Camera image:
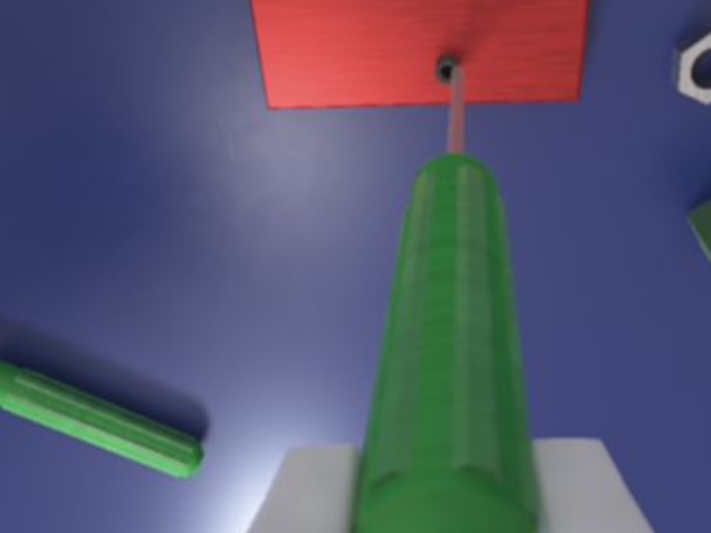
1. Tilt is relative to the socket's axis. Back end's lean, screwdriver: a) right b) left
b
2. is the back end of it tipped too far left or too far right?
left
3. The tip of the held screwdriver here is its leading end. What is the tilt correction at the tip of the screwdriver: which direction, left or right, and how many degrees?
Left, 2.0°
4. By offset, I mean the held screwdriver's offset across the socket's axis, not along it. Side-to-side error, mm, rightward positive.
3 mm
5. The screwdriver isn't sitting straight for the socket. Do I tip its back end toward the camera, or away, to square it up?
Away
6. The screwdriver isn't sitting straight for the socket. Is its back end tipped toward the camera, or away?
Toward
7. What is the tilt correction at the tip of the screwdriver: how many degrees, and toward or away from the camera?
2.4° toward the camera
